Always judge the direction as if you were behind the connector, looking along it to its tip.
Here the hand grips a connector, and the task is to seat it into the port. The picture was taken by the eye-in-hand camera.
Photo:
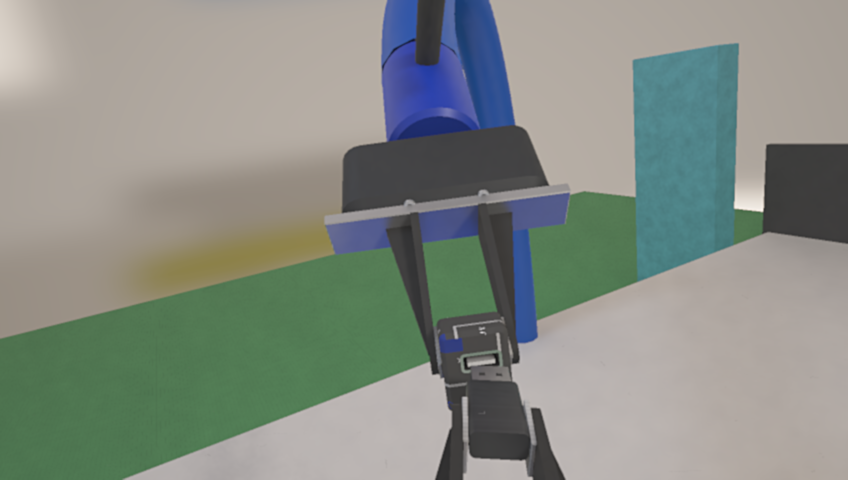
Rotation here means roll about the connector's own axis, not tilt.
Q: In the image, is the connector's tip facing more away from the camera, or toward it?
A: away
